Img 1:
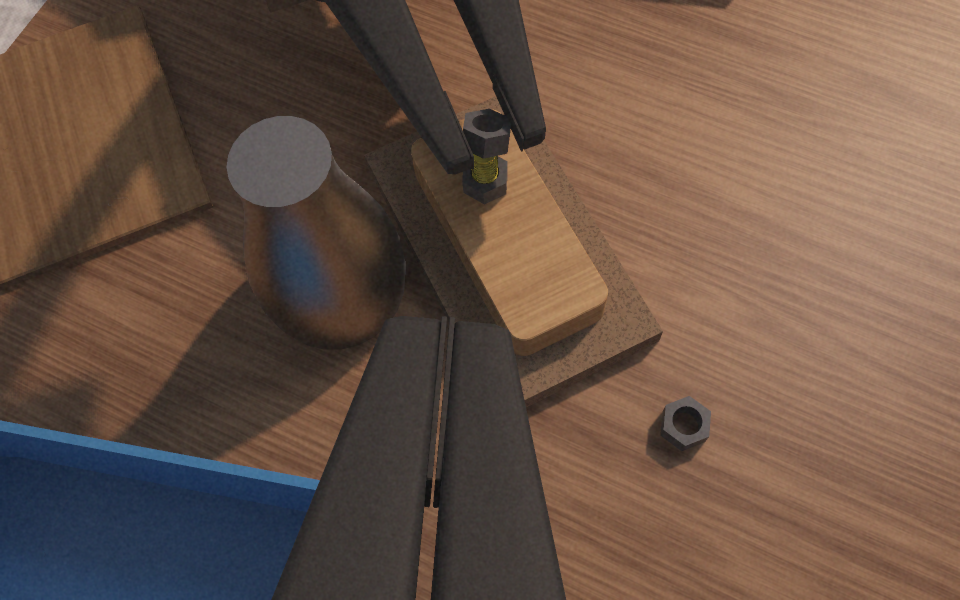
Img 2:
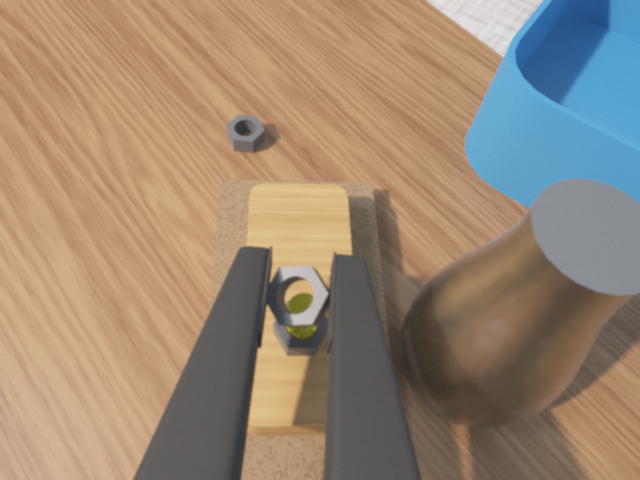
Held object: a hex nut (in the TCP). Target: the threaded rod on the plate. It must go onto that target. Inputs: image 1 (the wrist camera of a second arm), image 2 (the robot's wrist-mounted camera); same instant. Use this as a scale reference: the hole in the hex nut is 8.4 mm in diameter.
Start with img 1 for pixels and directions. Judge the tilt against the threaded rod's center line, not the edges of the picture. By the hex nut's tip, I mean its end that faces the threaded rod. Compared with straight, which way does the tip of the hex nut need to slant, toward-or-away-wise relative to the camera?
Away from the camera
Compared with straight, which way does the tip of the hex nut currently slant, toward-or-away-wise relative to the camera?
Toward the camera
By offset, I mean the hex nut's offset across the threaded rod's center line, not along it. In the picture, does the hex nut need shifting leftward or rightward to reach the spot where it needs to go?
It needs shifting leftward.
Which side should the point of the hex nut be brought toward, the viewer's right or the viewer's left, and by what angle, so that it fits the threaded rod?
The viewer's right, 9°
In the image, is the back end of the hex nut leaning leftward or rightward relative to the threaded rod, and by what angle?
Rightward, 9°
